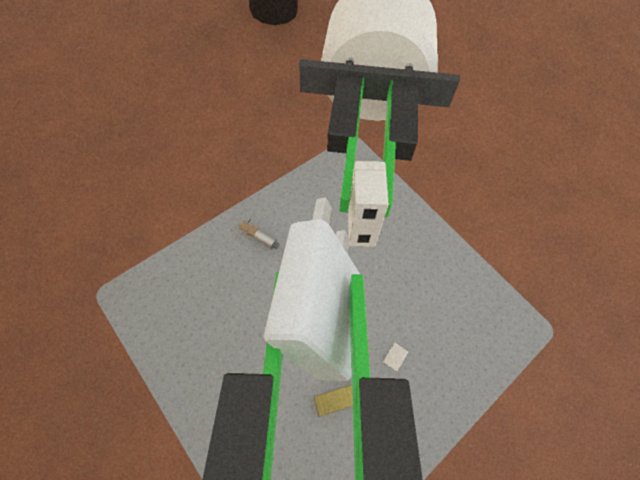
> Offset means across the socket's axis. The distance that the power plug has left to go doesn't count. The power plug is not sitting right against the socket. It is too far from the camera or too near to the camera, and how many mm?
Too near to the camera, by 16.5 mm.

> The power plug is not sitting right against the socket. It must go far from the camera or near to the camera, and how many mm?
Far from the camera, by 16.5 mm.

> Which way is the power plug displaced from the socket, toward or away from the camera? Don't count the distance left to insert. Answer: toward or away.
toward

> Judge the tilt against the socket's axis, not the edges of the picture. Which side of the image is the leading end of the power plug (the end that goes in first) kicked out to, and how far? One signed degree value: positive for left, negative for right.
-7°

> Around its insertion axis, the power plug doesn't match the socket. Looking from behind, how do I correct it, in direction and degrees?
Clockwise by 25°

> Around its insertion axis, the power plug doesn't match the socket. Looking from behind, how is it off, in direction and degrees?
Counter-clockwise by 25°

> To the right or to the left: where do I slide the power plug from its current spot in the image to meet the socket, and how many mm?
To the right, 14.2 mm

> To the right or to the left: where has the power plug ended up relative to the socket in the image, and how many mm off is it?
To the left, 14.2 mm

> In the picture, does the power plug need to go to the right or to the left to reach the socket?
It needs to go to the right.

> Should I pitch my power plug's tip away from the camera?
No.

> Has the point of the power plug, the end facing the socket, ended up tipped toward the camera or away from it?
Away from it

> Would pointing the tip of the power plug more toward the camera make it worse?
No

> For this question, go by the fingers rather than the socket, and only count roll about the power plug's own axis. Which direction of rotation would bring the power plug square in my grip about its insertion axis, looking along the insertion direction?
Clockwise

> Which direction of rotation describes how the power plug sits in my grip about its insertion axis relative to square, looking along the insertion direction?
Counterclockwise
